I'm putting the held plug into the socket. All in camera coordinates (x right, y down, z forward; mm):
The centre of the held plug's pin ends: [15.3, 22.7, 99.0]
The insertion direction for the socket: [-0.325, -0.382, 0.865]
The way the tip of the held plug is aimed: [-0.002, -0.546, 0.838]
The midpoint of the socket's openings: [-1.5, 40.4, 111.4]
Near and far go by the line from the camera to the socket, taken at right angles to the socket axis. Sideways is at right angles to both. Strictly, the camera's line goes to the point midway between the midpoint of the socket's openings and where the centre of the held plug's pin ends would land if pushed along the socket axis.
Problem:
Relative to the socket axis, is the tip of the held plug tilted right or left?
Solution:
right

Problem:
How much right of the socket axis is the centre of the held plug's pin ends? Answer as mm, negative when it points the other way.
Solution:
22.2

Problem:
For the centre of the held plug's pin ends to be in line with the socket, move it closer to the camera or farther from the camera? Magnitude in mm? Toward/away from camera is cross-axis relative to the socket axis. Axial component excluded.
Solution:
13.0 mm farther

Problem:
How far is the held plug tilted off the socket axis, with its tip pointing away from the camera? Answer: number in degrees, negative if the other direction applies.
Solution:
-1
